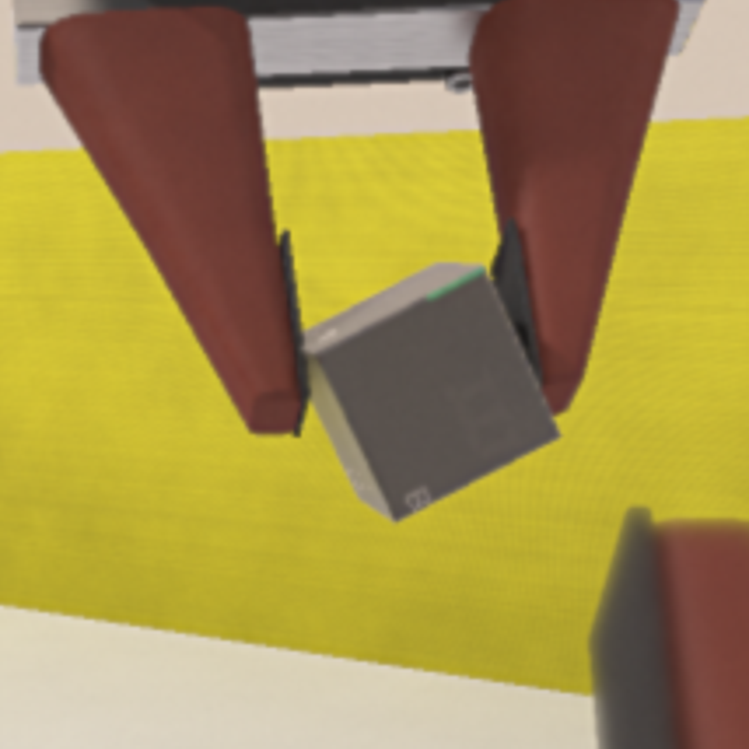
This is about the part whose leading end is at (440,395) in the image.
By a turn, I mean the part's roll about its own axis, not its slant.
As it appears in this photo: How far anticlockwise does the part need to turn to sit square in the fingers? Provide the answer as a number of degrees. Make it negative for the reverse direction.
-24
